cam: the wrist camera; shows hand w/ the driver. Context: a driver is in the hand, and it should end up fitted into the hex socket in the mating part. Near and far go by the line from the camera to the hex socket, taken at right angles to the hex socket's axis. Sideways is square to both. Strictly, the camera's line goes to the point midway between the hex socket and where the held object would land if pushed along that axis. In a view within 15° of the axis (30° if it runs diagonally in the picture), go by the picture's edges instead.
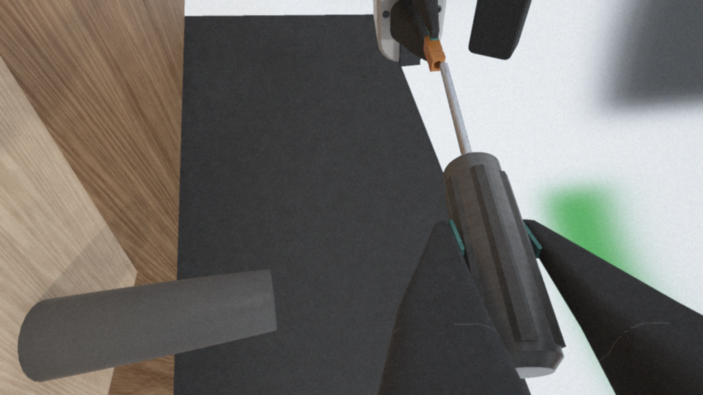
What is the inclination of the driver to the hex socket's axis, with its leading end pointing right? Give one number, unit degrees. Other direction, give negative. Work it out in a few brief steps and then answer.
Leading end at (443,64)
50 mm back along its center line: (461,133)
If it were straight, that would be at (467,133)
The difference has a component of 5.7 px left
At about 2.62 px/mm, that's 5.7 / 2.62 = 2.2 mm
Its tail end leans asin(2.2 / 50) = 3° that way, so its leading end points right
So: 3
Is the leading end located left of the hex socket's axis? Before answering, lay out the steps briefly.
Leading end at (443,64), hex socket at (437,65)
Gap along the axis ≈ 5.7 mm
Pushed straight in, it lands at (441,58)
Its miss has a component of 5.2 px right
Scale that way ≈ 2.1 px/mm
Offset = 5.2 / 2.1 = 2.5 mm
So: No
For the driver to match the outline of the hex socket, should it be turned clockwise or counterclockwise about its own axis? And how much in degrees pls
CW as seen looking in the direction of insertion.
Hard to tell from this view: somewhere between 11° clockwise and 23° counterclockwise. A closer look or another angle would help.
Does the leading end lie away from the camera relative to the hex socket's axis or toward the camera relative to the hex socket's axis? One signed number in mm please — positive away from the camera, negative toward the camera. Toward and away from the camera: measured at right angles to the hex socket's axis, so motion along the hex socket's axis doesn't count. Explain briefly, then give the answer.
Leading end at (443,64), hex socket at (437,65)
Gap along the axis ≈ 5.7 mm
Pushed straight in, it lands at (441,58)
Its miss has a component of 4.5 px toward the camera
Scale that way ≈ 1.68 px/mm
Offset = 4.5 / 1.68 = 2.7 mm
So: -2.7
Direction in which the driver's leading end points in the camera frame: [0.02, -0.79, 0.61]
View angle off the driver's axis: 34°
